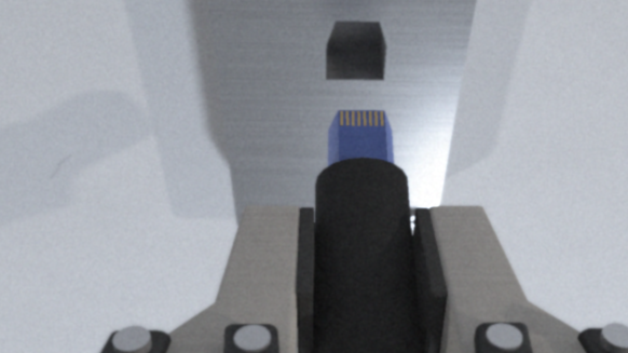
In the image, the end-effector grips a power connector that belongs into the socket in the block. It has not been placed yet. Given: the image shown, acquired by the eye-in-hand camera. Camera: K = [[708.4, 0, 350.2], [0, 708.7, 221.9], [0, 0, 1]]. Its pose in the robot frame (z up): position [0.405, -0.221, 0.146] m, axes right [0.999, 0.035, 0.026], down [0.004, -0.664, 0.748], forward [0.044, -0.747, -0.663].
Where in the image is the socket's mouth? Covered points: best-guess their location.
(356, 51)
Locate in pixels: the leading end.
(359, 134)
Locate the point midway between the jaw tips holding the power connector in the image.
(363, 242)
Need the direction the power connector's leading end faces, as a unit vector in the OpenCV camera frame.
[-0.02, -0.84, 0.54]
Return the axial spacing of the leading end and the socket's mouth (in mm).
26.2
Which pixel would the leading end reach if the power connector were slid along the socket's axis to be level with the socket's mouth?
(355, 54)
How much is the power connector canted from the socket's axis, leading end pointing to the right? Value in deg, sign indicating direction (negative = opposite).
1
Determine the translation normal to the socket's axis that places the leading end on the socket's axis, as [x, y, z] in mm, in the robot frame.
[0.1, 0.8, 0.0]
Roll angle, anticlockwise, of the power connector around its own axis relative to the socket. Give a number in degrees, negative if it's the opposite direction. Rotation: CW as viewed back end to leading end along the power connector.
0
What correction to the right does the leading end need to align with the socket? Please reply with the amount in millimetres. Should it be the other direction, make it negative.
0.2
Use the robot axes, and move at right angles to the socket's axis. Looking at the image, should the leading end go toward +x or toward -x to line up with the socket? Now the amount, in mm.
0.1 mm +x
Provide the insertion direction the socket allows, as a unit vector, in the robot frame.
[0.00, 0.00, -1.00]
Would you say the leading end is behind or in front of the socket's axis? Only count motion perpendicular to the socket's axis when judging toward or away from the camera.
Behind
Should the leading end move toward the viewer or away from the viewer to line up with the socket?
Toward
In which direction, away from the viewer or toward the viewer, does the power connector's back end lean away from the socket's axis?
Away
